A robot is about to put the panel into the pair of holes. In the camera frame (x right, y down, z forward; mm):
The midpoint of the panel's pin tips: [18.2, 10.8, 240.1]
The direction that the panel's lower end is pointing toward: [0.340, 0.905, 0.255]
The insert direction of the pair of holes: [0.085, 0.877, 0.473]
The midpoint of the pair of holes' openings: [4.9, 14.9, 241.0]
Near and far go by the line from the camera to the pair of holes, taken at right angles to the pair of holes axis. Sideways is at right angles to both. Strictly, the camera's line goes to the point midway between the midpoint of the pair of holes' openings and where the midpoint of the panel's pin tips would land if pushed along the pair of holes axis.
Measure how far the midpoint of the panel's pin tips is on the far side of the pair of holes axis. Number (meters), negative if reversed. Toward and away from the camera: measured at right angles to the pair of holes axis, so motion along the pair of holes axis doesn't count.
+0.0012

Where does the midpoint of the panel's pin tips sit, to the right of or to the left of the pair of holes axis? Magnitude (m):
right, 0.0137 m

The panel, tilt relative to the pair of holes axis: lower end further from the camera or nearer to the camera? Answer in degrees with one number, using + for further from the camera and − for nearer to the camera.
-12

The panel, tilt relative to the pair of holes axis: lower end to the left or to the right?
right
